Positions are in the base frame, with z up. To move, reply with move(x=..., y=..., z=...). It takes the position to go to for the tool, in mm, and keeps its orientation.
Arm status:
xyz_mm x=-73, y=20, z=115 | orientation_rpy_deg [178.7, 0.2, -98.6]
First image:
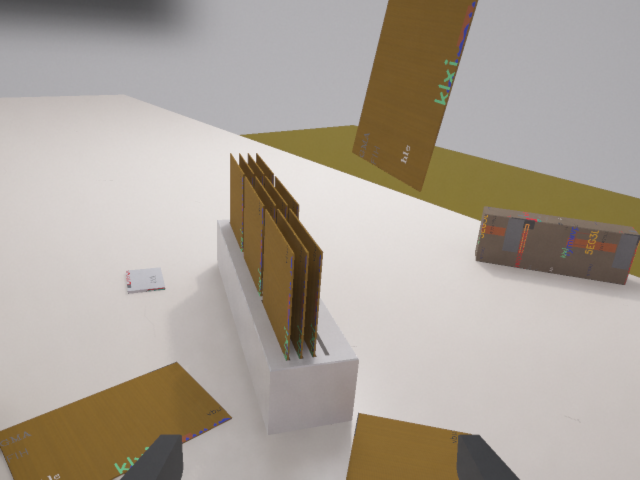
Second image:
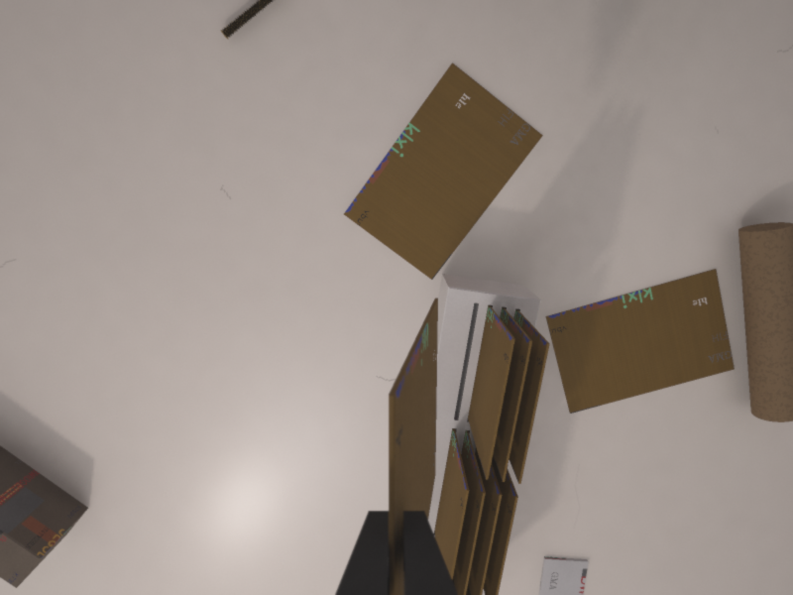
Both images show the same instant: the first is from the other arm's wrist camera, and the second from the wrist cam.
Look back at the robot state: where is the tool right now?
x=-73, y=20, z=115
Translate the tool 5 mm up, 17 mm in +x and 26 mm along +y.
move(x=-56, y=46, z=120)
